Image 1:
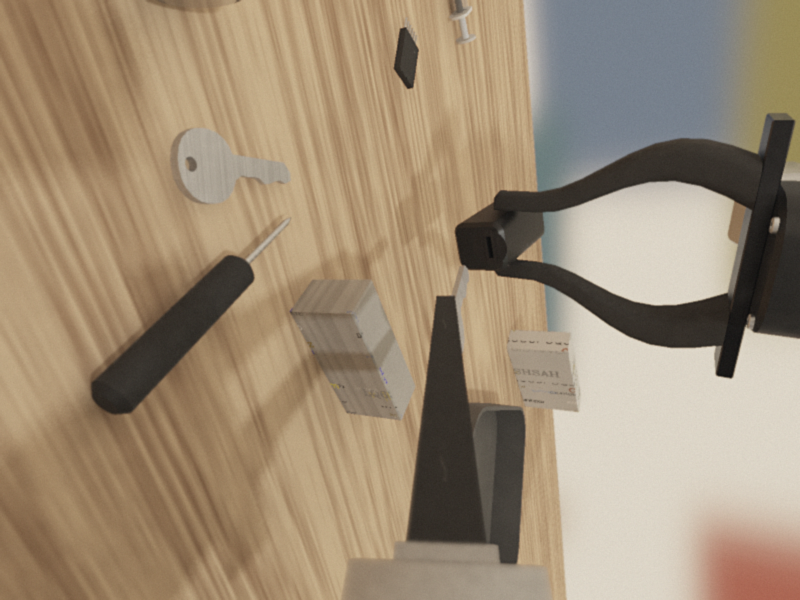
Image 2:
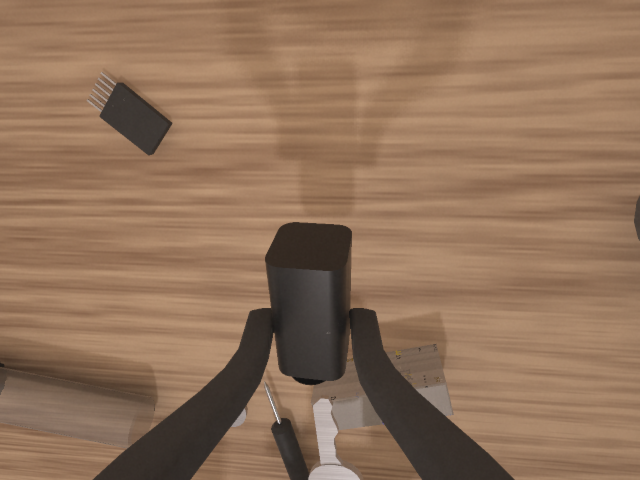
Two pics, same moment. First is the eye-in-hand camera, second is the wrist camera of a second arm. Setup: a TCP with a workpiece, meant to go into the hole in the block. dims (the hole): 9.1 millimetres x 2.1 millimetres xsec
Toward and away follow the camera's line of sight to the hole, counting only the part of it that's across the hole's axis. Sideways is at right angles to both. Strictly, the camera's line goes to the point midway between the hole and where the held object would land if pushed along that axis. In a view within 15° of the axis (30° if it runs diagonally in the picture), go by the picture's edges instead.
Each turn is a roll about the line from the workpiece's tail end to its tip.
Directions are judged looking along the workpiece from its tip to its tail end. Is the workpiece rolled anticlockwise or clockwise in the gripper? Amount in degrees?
clockwise, 14°
